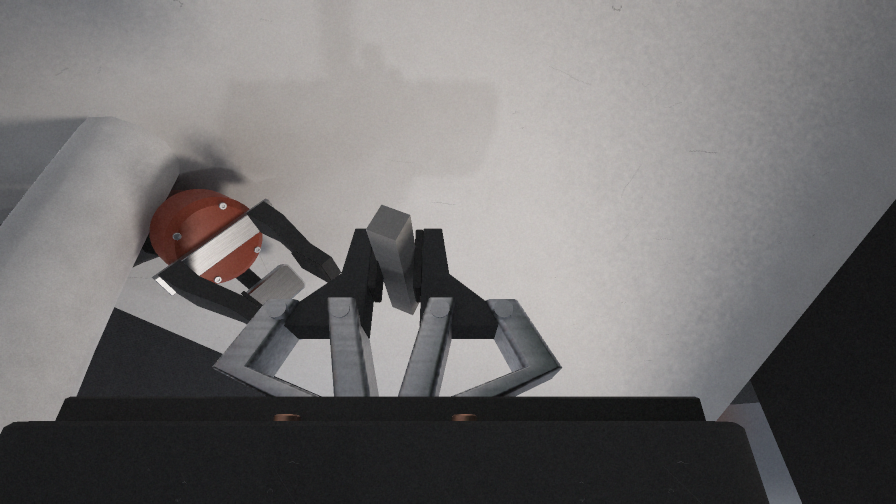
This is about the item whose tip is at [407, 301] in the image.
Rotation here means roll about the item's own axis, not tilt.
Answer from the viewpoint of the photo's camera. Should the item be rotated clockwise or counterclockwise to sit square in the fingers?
counterclockwise
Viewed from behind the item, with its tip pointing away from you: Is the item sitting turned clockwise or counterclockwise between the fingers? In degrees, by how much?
clockwise, 23°
